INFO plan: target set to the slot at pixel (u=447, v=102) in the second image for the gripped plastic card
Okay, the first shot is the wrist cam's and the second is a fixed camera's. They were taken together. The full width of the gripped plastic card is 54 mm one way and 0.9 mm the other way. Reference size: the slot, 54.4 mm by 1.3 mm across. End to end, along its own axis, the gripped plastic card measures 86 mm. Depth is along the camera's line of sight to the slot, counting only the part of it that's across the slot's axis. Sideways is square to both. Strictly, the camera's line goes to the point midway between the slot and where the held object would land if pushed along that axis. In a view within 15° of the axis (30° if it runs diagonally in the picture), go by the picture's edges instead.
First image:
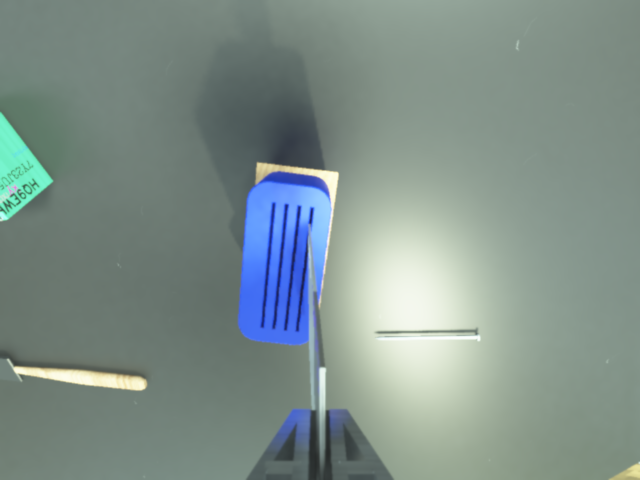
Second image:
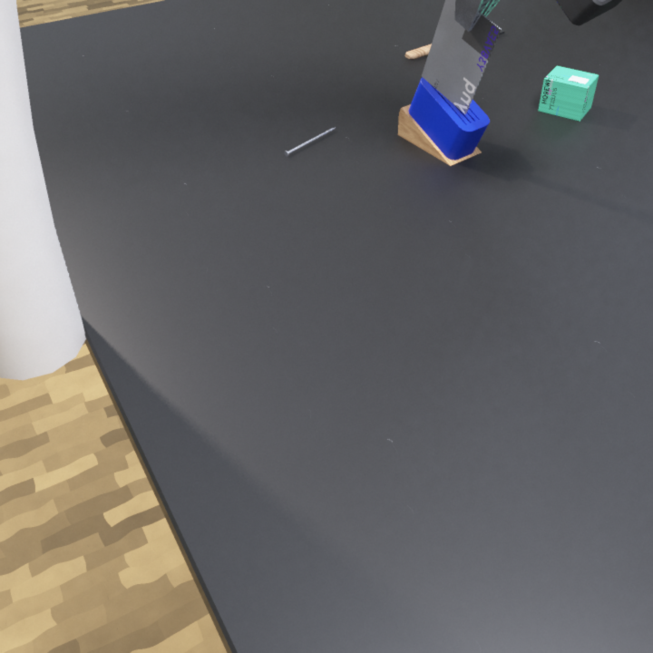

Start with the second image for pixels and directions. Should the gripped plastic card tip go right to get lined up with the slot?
yes

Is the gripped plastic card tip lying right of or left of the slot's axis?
left

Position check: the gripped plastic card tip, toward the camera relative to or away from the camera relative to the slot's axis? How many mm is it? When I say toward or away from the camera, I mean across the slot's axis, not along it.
away, 0.2 mm

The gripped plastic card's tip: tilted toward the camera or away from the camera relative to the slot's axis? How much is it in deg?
away, 2 degrees

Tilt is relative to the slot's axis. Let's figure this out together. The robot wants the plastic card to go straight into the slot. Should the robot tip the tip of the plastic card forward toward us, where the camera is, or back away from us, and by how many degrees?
Forward toward us, 2 degrees.

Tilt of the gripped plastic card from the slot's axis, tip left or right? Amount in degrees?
right, 3 degrees

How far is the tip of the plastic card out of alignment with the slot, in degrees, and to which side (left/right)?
3 degrees, right

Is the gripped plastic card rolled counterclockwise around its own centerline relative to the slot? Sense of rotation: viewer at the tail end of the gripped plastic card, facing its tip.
yes

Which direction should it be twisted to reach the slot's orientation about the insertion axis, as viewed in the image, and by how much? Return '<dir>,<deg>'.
clockwise,7

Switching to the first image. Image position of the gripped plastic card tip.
(309, 288)

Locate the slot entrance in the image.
(304, 272)

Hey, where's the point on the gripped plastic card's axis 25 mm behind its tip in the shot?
(311, 321)

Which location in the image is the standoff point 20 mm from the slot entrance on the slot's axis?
(302, 292)

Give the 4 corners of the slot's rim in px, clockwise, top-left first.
(310, 209), (313, 210), (298, 329), (295, 329)

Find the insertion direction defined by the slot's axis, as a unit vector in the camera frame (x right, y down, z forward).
[0.00, -0.28, 0.96]

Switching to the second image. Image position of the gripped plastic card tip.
(443, 95)

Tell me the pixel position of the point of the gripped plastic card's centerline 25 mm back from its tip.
(451, 72)

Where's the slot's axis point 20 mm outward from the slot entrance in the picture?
(455, 84)

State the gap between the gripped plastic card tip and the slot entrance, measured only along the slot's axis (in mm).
5.3 mm

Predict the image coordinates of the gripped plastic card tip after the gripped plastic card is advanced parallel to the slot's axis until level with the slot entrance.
(441, 99)

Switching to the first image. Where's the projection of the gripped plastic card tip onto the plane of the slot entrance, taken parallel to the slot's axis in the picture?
(310, 283)
